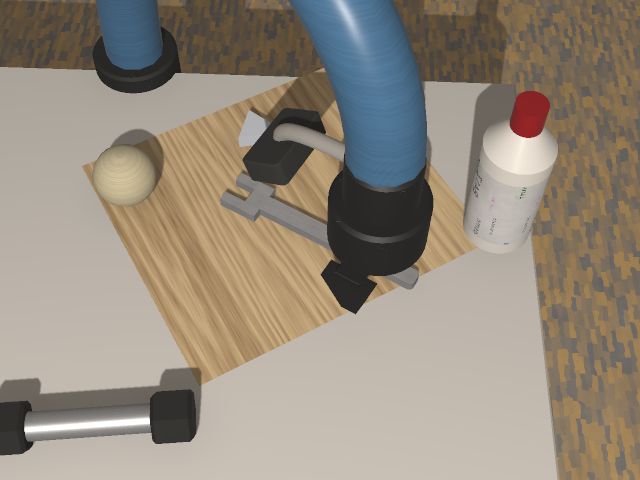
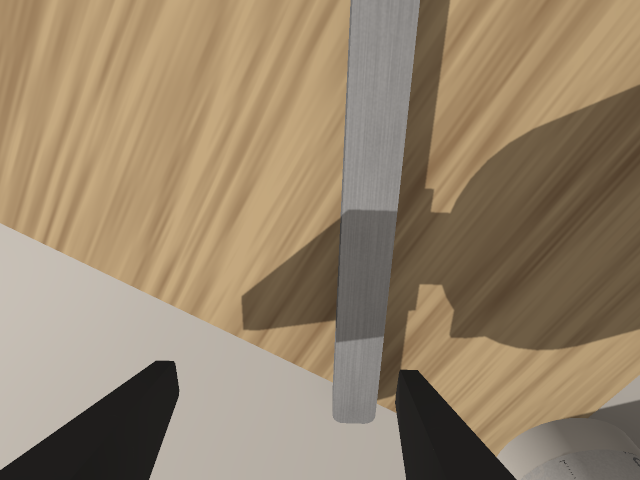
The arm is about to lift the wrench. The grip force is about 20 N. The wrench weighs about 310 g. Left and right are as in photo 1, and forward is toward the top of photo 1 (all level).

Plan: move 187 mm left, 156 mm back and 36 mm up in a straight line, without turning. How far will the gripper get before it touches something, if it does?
All the way
